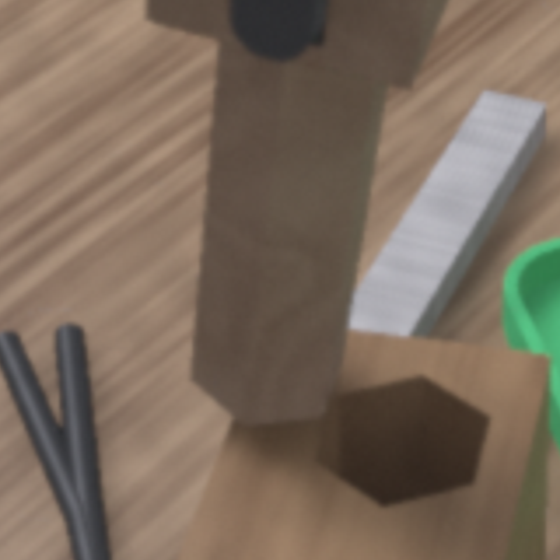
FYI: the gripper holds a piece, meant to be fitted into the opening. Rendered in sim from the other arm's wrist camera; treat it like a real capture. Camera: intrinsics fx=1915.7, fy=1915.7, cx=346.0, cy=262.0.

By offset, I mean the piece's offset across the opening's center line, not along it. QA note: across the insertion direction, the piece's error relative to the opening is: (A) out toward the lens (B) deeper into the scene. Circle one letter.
B

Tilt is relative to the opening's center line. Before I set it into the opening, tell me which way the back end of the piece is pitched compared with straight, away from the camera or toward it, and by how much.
Toward the camera by 3°

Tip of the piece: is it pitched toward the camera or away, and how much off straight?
Away, 3°

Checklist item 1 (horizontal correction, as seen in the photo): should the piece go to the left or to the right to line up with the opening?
Right

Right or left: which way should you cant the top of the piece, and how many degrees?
Left, 9 degrees
